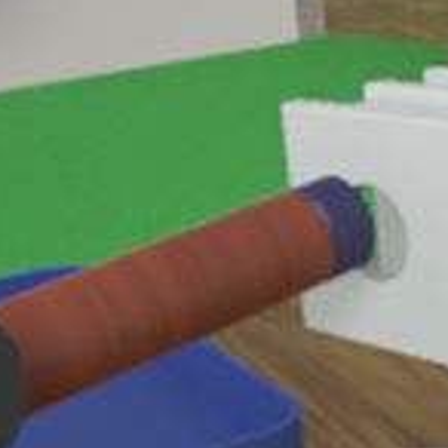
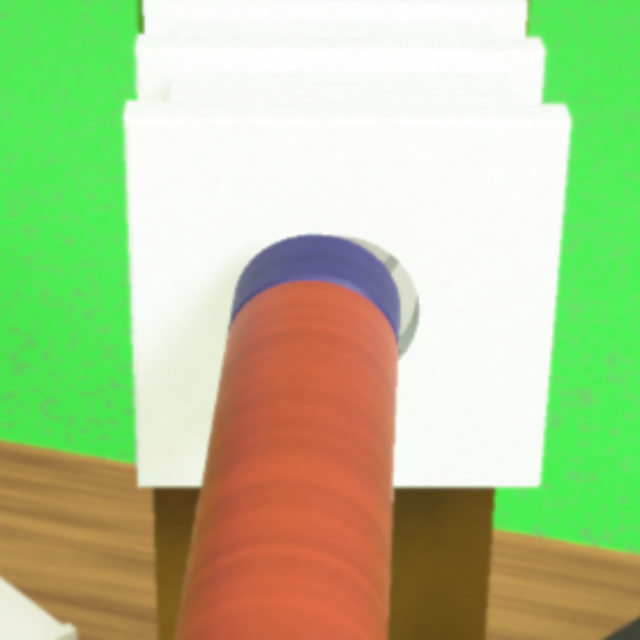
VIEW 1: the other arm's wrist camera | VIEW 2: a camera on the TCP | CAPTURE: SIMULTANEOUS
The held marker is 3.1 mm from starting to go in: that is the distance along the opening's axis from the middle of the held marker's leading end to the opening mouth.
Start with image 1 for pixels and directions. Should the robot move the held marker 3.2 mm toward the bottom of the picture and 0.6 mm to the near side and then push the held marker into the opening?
Not yet. Swing the held marker's tail end 3.7 degrees toward the top of the picture and 6.1 degrees to the near side, pivoting on its leading end. Then make that move, and guide it straight in.
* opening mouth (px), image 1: [372, 233]
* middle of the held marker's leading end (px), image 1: [348, 219]
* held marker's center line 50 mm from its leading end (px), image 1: [46, 346]
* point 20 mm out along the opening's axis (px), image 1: [270, 268]
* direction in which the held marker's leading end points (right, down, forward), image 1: [0.71, -0.31, 0.63]
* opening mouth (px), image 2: [334, 313]
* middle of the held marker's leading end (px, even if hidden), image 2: [317, 301]
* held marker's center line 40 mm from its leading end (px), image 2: [286, 592]
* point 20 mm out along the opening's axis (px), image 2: [342, 422]
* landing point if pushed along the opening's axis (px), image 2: [316, 285]
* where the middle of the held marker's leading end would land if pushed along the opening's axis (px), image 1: [363, 214]
